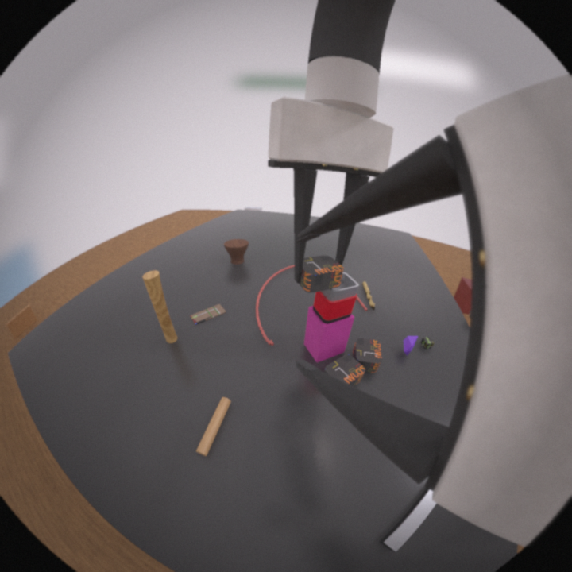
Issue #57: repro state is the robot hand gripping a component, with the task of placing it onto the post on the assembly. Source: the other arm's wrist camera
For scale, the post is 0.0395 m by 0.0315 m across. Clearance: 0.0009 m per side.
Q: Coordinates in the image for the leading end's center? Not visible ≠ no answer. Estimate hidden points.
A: (317, 281)
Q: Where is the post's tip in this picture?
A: (339, 281)
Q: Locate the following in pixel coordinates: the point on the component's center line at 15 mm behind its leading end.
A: (319, 269)
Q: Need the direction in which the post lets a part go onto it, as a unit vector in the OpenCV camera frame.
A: [-0.07, 0.82, 0.57]
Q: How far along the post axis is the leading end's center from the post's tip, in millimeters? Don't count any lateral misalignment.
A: 1.8 mm
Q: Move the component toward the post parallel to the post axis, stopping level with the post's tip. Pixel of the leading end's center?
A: (317, 282)
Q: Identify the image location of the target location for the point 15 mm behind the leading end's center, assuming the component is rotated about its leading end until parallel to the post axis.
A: (319, 269)
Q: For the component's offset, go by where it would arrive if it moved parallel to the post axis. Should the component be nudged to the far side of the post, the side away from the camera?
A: Yes
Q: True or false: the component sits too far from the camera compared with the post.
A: False
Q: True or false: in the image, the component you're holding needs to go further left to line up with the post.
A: False
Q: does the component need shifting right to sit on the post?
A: yes
